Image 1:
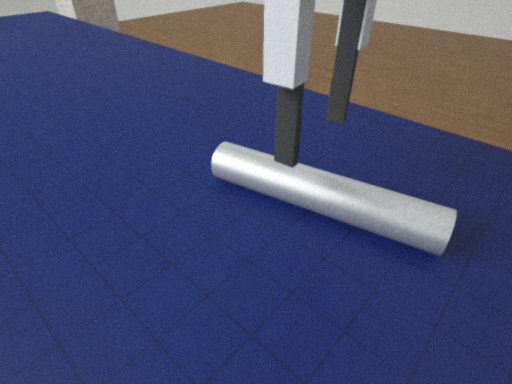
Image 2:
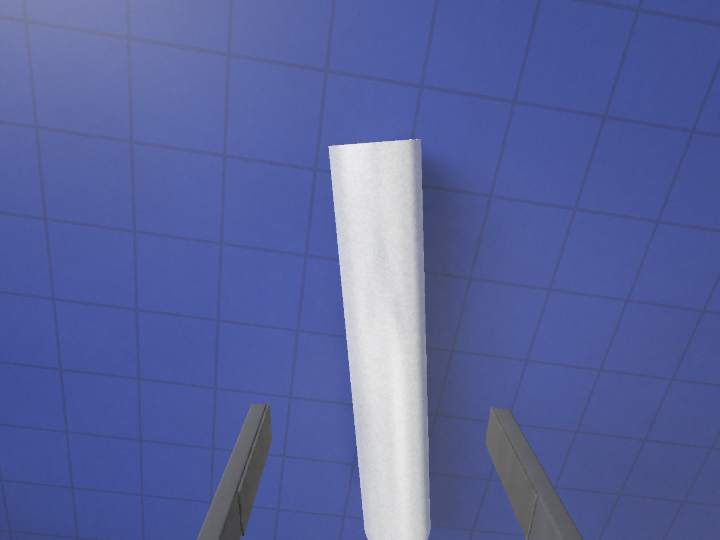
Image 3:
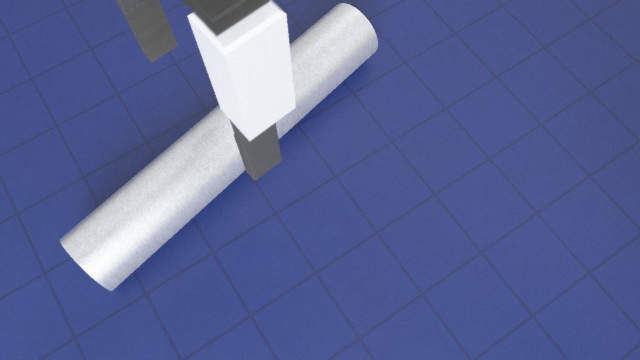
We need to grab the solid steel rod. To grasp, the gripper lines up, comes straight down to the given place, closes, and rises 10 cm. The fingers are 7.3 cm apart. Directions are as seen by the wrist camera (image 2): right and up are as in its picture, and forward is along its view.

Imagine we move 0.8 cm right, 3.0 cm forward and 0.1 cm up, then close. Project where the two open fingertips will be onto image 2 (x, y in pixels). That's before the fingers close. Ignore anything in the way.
[306, 390] and [482, 394]

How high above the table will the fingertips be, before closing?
3.8 cm

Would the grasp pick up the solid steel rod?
No
